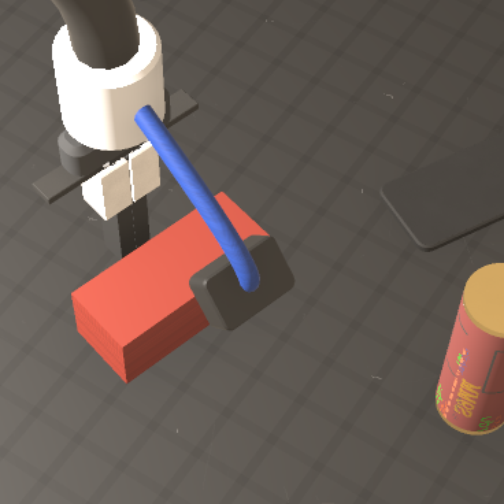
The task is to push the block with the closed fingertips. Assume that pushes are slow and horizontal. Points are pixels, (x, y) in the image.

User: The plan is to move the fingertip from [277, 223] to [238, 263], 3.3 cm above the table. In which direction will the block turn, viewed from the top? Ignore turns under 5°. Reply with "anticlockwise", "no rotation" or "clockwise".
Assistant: clockwise
